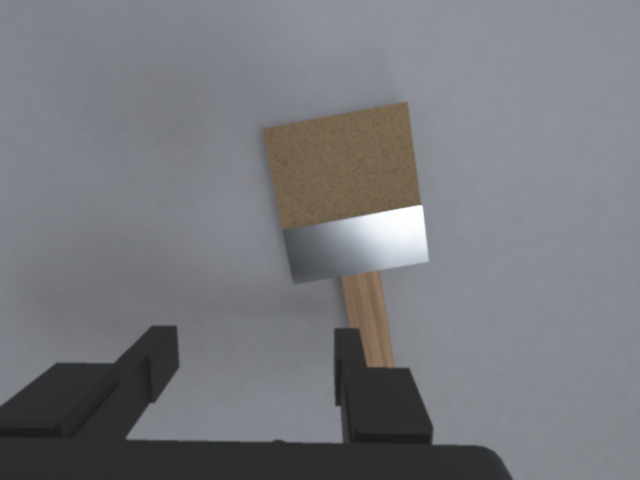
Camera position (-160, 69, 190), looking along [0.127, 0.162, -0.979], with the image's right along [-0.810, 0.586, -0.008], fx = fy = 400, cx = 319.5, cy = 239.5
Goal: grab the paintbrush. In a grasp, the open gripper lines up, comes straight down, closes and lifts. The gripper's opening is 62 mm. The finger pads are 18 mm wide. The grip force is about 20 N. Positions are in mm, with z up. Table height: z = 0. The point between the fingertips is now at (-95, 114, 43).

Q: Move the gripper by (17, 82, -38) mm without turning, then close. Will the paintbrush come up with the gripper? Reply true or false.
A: false

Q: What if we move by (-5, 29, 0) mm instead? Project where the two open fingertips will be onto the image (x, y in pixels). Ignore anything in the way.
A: (234, 392) and (385, 395)

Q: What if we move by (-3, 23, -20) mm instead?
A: (232, 360) and (368, 362)

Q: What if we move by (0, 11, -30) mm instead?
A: (215, 334) and (345, 336)

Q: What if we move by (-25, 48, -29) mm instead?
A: (303, 364) and (432, 366)
